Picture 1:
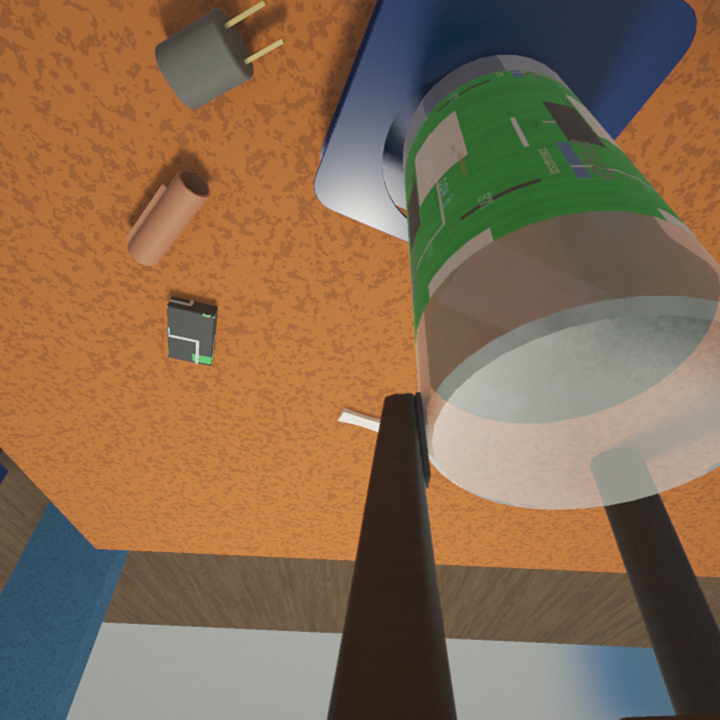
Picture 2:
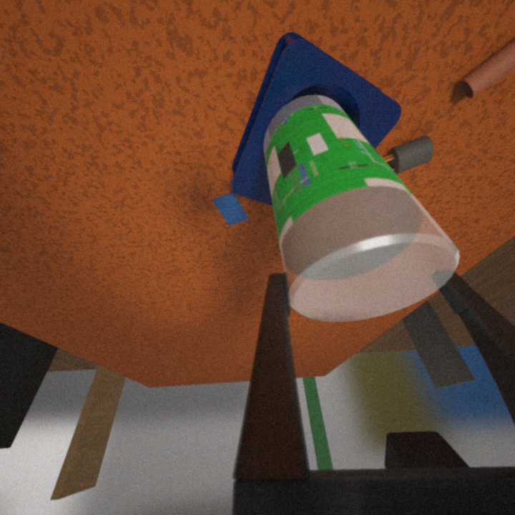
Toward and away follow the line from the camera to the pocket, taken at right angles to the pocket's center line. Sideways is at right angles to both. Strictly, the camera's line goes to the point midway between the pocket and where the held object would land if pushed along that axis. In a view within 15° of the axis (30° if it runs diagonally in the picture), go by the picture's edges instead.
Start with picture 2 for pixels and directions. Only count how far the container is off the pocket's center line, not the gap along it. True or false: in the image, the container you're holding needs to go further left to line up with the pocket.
False

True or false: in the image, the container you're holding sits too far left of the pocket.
True

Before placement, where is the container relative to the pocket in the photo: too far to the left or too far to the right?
It's too far to the left.
